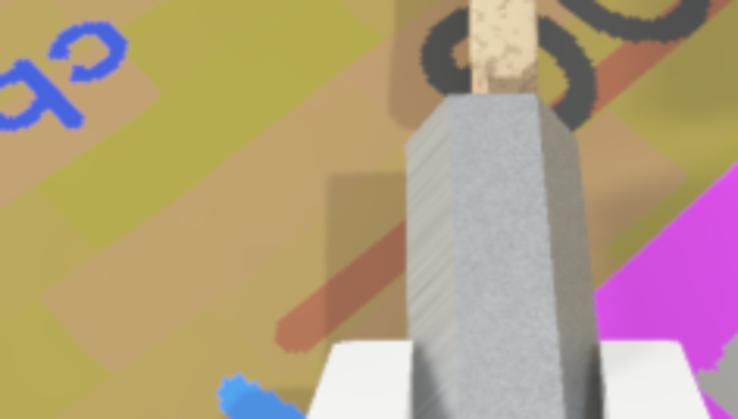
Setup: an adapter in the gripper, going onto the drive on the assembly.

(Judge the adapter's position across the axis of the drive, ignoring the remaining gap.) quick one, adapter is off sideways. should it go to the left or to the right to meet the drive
to the right

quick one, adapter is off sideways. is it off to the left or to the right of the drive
to the left

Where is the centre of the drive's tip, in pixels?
x=505, y=88

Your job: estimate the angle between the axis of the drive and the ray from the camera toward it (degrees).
51°

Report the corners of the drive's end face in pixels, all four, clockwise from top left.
x=477, y=71, x=532, y=70, x=532, y=105, x=478, y=106

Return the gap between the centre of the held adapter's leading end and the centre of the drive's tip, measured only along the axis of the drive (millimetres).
7.2 mm

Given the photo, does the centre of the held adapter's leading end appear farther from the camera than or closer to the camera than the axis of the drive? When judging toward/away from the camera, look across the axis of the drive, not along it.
closer

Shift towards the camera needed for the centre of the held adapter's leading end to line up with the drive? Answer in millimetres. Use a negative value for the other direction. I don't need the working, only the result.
-1.8

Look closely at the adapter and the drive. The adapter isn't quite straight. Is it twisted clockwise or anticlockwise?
clockwise

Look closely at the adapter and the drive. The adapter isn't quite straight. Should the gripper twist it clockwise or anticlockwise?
anticlockwise

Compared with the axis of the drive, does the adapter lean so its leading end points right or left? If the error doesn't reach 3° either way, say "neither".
neither

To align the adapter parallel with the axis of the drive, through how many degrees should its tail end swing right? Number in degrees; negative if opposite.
-2

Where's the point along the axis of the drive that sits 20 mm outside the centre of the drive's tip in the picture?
x=508, y=274

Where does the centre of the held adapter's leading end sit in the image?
x=491, y=138

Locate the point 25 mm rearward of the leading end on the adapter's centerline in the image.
x=506, y=399

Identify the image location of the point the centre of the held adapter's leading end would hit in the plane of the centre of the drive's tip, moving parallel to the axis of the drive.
x=490, y=76
